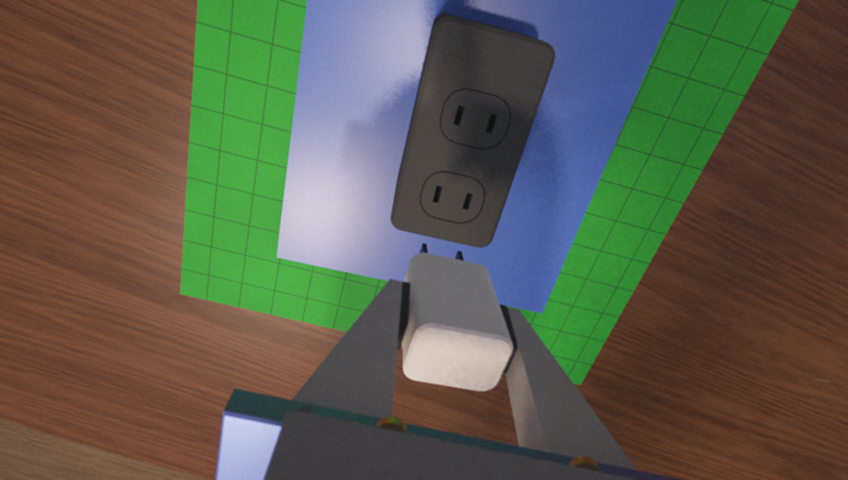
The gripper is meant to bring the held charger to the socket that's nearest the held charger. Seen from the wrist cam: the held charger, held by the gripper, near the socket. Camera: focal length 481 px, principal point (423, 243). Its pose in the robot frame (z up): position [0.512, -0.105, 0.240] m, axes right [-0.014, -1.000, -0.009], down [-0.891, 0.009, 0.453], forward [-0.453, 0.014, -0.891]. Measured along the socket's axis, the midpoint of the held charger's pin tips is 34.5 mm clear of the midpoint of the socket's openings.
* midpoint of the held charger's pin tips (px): (439, 254)
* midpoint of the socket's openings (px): (452, 197)
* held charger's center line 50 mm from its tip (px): (456, 348)
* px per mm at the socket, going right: 2.5
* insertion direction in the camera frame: [0.01, -0.45, 0.89]
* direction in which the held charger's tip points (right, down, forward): [-0.05, -0.47, 0.88]
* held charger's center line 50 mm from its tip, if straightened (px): (443, 345)
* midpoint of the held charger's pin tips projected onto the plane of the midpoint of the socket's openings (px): (437, 215)
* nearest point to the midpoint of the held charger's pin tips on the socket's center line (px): (457, 234)

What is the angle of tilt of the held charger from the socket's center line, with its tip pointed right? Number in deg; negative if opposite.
-3.5

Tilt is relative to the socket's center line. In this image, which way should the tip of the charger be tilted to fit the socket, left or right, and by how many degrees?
Right, 3.5 degrees

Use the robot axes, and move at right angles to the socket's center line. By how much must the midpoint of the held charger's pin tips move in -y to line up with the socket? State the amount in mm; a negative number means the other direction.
+6.0

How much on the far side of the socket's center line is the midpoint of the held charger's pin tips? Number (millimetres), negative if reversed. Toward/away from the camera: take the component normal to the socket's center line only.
+7.0

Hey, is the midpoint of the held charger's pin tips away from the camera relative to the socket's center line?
yes

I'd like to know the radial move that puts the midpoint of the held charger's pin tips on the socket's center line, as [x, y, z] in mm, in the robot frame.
[7.5, -6.0, 0.0]

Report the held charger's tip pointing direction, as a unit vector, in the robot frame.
[0.02, 0.06, -1.00]

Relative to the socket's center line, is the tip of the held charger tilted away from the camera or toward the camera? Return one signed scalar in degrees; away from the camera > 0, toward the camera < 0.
-1.4

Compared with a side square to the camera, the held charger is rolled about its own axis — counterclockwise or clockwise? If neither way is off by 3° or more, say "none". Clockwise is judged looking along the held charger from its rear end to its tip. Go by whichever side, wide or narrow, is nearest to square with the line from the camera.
clockwise

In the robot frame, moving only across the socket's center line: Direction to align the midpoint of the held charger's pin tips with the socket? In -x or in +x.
+x
